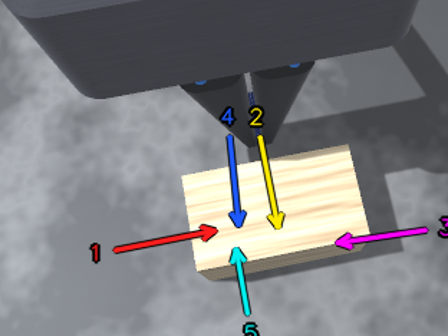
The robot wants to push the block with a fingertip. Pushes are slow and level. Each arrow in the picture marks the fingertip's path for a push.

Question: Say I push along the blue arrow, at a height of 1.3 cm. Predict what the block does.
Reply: It slides, and turns counterclockwise by about 30° (seen from above).
